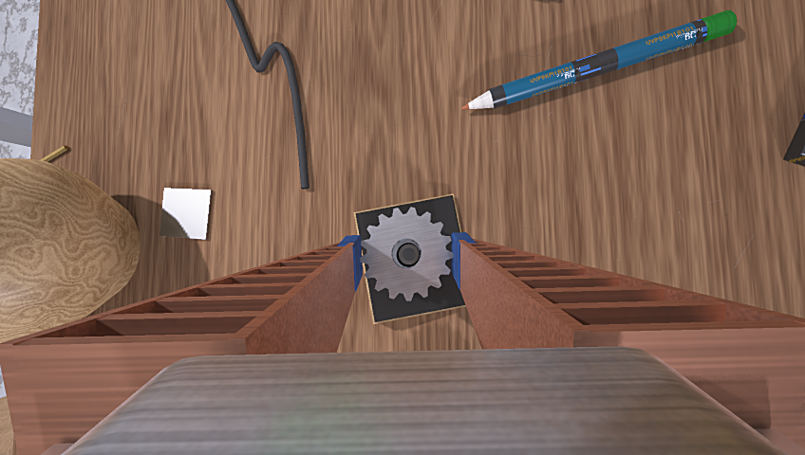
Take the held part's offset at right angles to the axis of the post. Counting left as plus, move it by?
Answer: -1.2 mm
